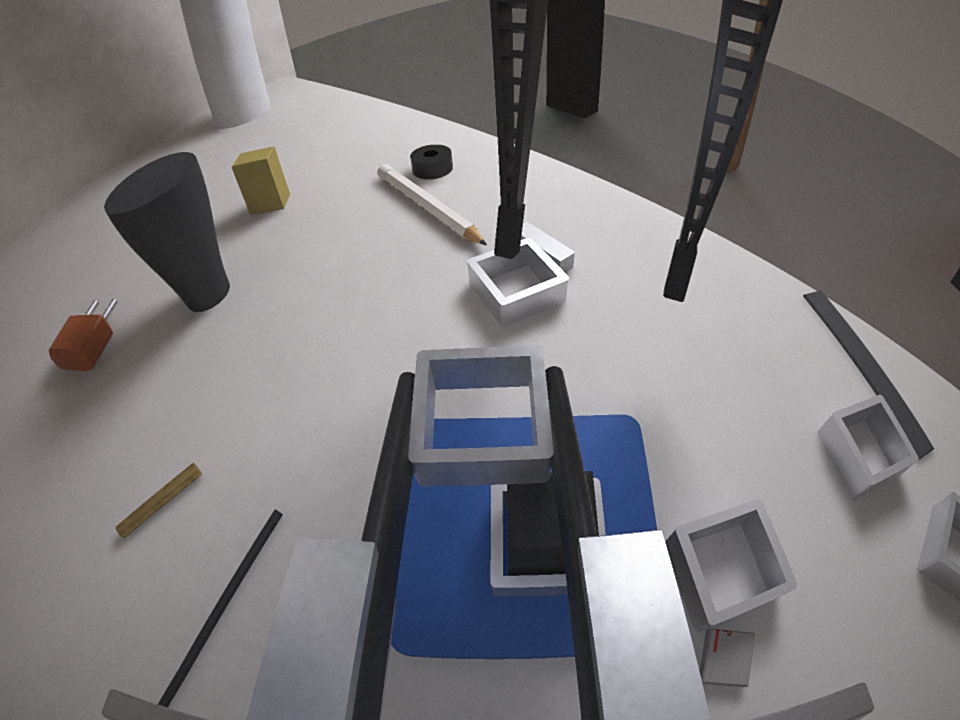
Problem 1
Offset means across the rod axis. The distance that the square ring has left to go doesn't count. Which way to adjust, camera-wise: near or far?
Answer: Near.
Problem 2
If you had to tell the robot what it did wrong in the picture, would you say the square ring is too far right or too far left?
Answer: I'd say it's too far left.
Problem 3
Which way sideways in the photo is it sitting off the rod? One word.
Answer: left
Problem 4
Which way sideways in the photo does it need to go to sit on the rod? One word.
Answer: right
